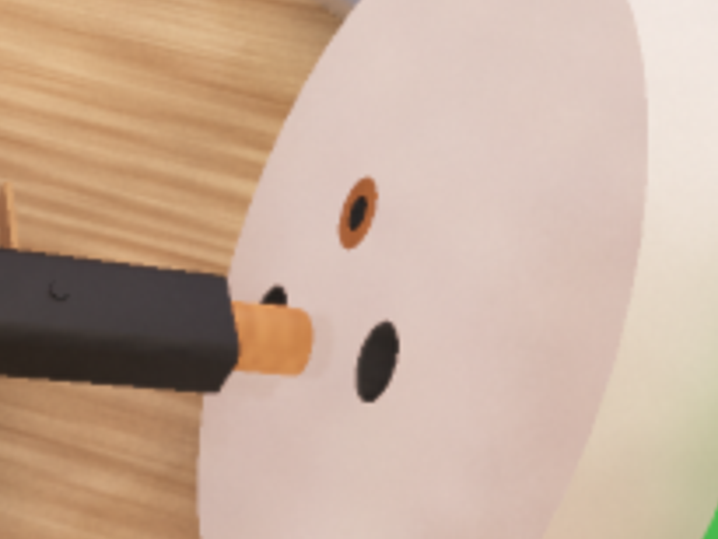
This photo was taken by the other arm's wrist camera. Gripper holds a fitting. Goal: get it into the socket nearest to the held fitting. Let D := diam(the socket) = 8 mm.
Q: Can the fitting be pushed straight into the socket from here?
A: No. Swing the fitting's rear end 9° toward the top of the picture, pivoting on its tip. Shift the fitting 4.9 mm to the near side. Then guide it straight in.
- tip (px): [298, 342]
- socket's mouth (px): [376, 361]
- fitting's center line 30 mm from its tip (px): [14, 313]
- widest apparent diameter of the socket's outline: 78 px
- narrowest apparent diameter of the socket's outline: 36 px
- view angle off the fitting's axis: 65°
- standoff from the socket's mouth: 6.7 mm
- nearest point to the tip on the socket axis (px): [319, 345]
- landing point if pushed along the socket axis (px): [355, 358]
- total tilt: 9°
